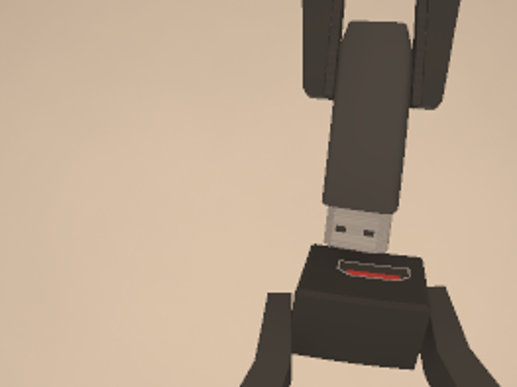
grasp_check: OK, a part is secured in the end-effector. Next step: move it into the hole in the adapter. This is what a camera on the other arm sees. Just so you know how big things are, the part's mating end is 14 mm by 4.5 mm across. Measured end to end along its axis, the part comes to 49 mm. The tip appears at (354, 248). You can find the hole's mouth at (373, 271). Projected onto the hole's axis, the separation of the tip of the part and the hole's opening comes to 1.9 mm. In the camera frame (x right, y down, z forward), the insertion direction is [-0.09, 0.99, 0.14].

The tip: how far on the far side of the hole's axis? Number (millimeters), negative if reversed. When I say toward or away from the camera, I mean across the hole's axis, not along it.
5.6
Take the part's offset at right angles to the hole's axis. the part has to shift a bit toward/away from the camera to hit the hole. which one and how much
toward, 5.6 mm
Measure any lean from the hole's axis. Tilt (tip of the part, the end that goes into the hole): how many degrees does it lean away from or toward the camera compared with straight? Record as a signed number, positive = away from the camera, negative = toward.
-13°
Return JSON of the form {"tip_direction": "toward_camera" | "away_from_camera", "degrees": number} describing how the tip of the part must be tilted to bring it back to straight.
{"tip_direction": "away_from_camera", "degrees": 13}
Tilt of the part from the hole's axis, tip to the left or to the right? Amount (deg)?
Right, 1°
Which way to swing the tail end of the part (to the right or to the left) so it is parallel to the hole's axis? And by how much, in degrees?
Right, 1°
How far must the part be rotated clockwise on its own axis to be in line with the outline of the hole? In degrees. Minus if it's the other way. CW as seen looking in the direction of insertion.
-12
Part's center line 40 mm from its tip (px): (375, 66)
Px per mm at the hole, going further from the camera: 2.3
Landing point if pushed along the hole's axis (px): (353, 255)
